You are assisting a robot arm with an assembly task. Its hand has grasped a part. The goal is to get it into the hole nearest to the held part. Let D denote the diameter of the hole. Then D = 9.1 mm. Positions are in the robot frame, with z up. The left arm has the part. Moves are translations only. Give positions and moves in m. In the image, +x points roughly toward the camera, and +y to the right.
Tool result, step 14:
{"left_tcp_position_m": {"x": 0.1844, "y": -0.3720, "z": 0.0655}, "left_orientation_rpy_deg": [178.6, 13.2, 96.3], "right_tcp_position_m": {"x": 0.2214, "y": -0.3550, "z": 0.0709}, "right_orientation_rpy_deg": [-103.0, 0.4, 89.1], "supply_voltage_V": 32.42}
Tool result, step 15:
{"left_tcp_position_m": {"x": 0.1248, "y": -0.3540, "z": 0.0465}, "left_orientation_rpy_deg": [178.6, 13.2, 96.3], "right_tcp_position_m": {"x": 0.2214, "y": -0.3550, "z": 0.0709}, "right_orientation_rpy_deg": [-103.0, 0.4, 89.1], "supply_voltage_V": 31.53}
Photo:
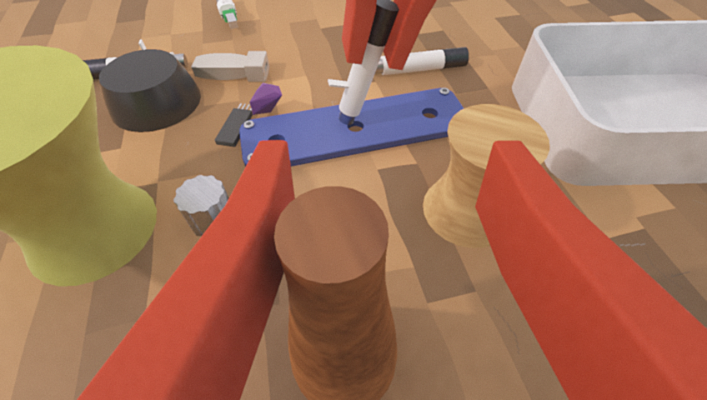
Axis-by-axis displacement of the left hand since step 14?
{"x": -0.0596, "y": 0.0180, "z": -0.0190}
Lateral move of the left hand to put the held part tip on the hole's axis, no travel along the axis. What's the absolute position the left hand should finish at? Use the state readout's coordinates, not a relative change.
{"x": 0.1285, "y": -0.3488, "z": 0.0465}
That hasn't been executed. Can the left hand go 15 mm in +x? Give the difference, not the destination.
{"x": 0.0150, "y": 0.0000, "z": 0.0000}
